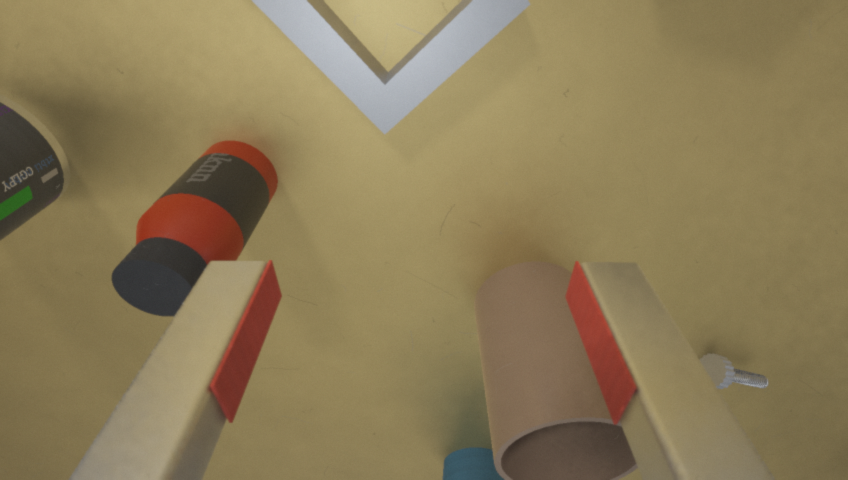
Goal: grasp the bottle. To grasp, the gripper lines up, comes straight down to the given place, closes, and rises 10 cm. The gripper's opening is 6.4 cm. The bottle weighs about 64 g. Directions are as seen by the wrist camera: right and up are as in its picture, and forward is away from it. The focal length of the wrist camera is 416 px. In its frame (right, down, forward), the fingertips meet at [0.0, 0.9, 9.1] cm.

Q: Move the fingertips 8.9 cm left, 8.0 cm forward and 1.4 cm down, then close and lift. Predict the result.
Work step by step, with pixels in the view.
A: Open fingertips: [130, 295] and [286, 295]
Their height above the table: 7.3 cm
Way in: clear.
The fingers overlap it by 1.4 cm from their tips.
They only catch its edge, so the first finger pushes it aside.
Answer: A finger catches its edge, and pushes it aside.
